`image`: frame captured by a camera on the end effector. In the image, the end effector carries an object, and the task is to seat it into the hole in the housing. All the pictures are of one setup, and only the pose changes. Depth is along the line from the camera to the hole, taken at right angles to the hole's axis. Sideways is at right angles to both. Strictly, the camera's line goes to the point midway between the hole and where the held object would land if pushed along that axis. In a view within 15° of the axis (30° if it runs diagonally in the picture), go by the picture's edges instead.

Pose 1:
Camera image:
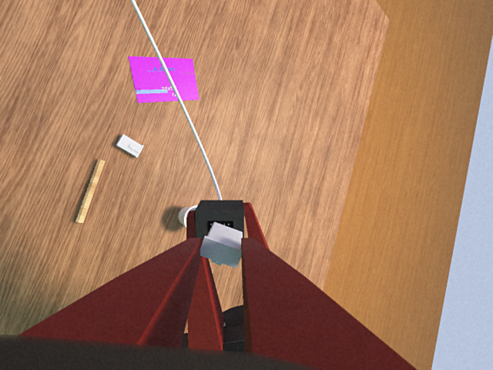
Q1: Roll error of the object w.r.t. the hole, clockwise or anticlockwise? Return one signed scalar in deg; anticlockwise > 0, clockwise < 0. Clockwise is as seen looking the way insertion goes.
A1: -20
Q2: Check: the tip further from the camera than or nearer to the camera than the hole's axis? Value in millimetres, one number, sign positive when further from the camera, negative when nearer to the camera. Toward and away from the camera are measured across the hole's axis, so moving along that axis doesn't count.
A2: -3
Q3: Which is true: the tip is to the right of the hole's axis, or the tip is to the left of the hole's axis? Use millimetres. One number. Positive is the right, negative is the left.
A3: 4
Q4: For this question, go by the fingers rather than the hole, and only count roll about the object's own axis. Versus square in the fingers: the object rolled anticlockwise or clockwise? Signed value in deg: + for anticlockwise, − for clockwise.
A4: -20
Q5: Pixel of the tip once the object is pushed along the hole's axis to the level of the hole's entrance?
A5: [226, 222]
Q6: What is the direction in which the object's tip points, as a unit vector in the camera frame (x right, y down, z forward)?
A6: [0.04, -0.14, 0.99]

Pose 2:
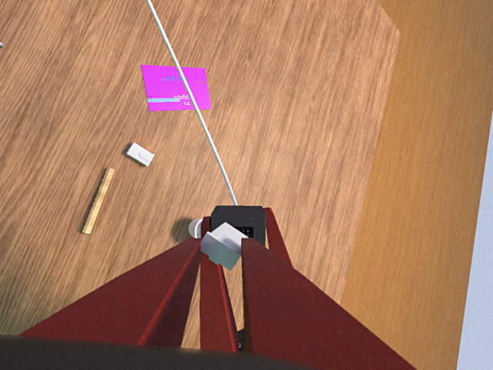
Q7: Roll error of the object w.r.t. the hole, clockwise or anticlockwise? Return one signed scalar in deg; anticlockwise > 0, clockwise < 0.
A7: -31
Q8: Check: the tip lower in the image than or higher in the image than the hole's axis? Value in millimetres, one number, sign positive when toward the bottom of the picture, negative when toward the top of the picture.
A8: 0
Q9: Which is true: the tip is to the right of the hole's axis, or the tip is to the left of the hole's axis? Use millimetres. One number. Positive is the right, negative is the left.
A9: -2
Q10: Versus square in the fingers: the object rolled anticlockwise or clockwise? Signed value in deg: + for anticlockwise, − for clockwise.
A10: -31
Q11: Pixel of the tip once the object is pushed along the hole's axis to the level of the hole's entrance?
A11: [234, 234]
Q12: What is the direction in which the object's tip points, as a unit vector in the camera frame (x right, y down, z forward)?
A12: [0.22, -0.07, 0.97]

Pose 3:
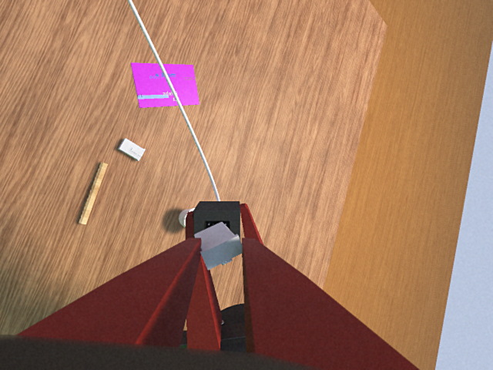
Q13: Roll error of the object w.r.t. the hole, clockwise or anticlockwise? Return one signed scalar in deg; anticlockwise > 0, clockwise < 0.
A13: 21
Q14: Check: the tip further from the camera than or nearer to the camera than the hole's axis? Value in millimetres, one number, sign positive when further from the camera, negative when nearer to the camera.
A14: -4
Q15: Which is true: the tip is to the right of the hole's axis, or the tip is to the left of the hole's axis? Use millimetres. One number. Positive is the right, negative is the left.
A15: -2
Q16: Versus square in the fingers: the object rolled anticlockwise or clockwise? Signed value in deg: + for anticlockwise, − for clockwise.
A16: 21
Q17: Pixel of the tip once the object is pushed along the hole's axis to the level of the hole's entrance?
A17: [214, 219]
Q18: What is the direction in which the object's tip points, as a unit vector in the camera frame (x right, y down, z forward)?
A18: [-0.29, -0.12, 0.95]

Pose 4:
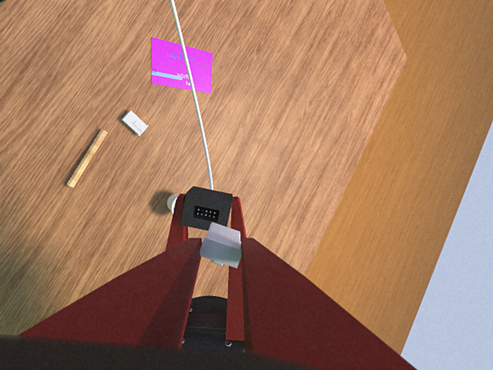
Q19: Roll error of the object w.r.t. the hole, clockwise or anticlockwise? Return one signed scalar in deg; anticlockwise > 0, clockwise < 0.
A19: -8
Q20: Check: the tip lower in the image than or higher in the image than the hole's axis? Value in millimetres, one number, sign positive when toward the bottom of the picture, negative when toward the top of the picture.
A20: 3
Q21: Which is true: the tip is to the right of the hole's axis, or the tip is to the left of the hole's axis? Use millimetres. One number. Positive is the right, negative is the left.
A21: 12
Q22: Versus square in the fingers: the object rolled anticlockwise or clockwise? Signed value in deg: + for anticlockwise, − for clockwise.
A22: -20
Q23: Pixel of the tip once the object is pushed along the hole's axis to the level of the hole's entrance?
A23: [225, 218]
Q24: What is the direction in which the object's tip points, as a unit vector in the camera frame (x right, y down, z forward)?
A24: [-0.01, -0.14, 0.99]

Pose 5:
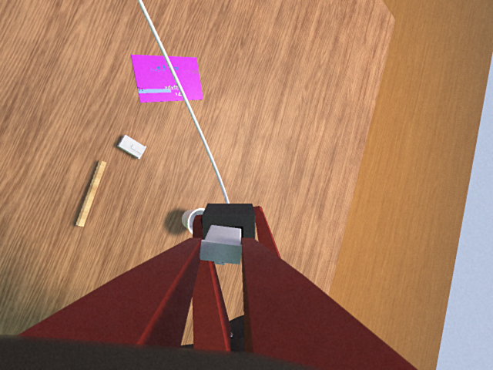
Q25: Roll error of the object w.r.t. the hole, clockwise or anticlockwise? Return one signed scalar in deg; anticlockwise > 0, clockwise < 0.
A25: -7
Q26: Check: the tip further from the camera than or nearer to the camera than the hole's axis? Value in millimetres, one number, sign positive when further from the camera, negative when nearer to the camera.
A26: -2
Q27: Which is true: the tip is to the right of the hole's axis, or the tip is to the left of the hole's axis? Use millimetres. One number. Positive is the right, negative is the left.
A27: -2
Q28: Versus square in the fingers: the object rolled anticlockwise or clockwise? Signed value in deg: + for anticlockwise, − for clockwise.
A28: -7
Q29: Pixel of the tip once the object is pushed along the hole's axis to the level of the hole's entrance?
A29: [225, 229]
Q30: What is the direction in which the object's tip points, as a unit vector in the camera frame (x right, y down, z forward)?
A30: [0.02, -0.13, 0.99]

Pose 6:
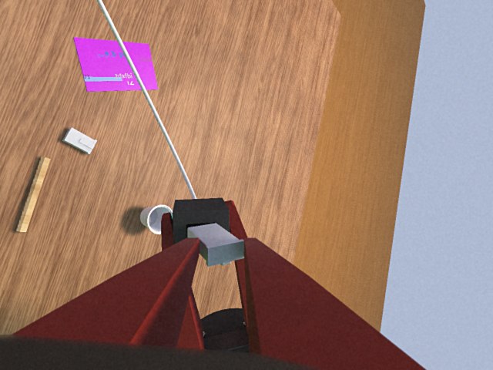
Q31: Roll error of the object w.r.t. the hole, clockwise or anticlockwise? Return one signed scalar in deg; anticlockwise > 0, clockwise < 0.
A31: -1
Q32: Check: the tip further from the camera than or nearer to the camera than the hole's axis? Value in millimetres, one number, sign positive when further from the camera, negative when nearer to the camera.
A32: 0
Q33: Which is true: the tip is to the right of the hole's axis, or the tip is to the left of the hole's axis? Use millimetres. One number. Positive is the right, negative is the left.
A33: 0
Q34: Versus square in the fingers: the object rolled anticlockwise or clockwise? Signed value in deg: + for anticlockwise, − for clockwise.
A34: -1
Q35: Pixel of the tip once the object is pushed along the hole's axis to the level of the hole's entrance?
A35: [202, 230]
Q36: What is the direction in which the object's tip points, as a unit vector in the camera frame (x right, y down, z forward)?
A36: [-0.49, -0.19, 0.85]

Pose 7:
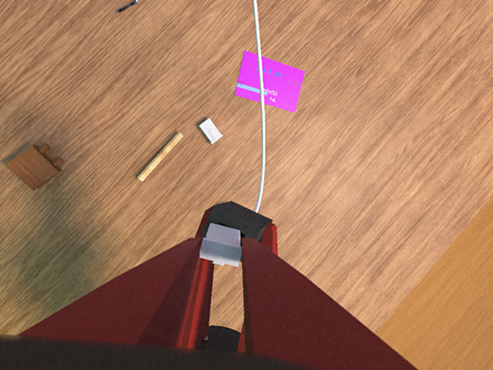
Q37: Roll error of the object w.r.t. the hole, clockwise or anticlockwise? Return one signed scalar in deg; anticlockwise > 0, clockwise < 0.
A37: 7
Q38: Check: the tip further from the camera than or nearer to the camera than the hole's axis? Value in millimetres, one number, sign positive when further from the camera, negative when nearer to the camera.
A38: 1
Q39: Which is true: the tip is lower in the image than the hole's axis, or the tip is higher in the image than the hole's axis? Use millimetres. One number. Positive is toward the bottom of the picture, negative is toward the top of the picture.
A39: -2
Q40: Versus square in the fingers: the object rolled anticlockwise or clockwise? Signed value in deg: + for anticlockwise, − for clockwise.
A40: -15
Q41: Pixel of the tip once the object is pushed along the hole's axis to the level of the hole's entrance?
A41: [225, 232]
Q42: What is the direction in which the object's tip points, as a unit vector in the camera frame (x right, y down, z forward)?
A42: [-0.01, -0.14, 0.99]
